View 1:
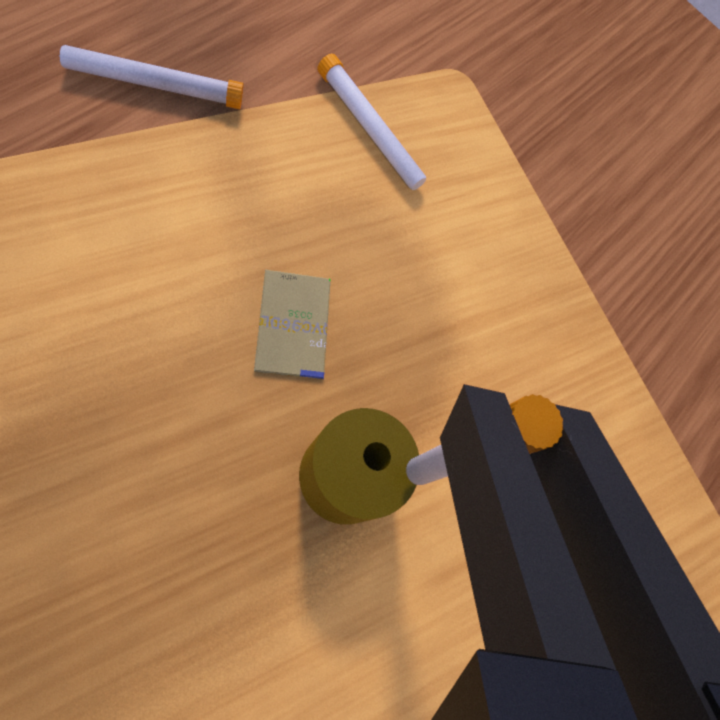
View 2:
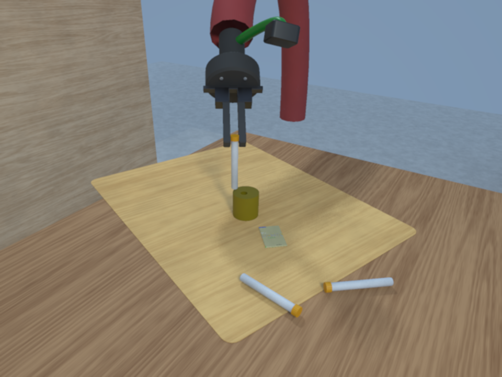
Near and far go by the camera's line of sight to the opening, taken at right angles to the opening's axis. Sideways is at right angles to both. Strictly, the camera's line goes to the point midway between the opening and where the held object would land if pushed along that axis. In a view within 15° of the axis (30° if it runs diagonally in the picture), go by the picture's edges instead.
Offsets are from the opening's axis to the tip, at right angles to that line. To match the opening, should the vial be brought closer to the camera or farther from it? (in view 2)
Closer
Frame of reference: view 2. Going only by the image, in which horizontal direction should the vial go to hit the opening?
Rightward
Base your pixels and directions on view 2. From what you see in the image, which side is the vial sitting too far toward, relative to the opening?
The left
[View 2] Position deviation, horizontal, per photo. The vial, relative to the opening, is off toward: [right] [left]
Left
